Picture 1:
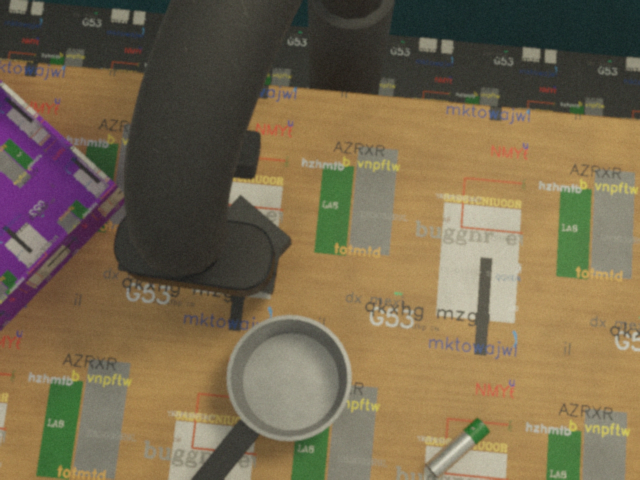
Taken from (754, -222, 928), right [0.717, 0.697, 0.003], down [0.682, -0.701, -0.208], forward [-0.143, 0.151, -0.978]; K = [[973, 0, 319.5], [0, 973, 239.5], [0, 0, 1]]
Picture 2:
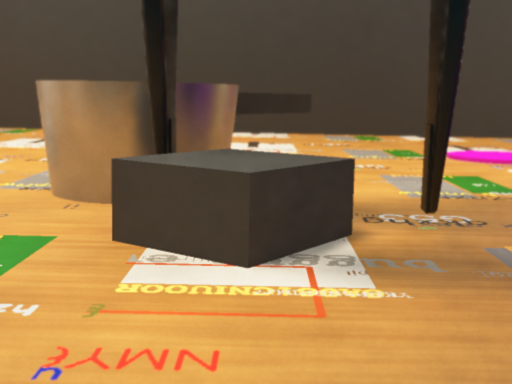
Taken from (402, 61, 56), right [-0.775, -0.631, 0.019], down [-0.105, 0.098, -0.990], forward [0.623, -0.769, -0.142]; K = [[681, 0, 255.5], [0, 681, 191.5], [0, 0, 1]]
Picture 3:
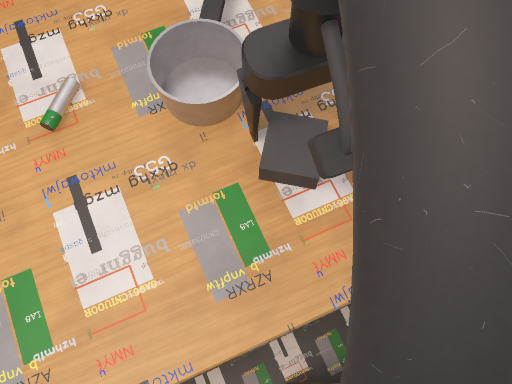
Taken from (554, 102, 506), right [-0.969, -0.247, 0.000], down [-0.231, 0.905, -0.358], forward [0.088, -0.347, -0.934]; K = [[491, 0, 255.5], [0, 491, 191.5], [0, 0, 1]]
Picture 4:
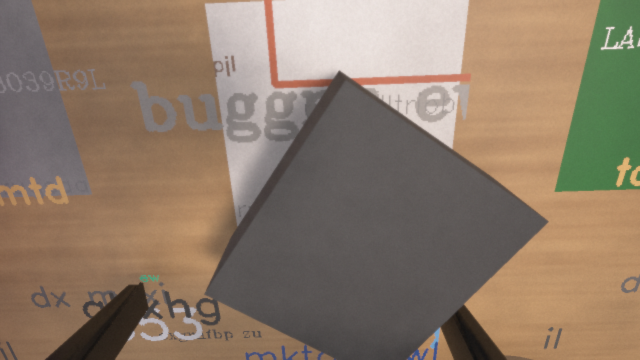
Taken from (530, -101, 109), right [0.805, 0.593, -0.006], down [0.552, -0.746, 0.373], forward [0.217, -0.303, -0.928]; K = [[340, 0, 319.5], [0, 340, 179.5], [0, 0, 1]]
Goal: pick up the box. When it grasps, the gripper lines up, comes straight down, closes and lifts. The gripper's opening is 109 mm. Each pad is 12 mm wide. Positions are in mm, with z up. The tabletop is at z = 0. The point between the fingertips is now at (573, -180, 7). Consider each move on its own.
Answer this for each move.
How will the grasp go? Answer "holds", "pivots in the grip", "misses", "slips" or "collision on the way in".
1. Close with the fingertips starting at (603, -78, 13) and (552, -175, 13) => collision on the way in
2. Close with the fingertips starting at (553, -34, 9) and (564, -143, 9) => collision on the way in
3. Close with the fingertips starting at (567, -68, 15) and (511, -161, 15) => slips
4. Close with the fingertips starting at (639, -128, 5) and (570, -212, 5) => slips
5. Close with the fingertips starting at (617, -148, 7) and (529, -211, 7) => slips
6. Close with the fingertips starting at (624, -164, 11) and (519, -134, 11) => holds
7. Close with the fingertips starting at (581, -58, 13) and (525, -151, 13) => slips
